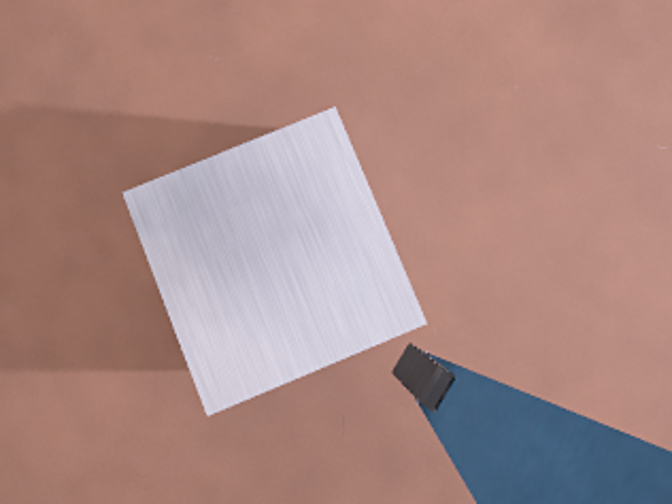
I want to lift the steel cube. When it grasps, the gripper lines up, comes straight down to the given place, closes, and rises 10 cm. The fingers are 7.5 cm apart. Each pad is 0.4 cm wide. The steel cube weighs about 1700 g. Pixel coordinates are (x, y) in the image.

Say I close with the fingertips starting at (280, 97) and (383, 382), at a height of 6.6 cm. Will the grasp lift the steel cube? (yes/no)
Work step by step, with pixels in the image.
Way in: clear.
Between the pads: nothing. They close 0.6 cm short of it.
Answer: no
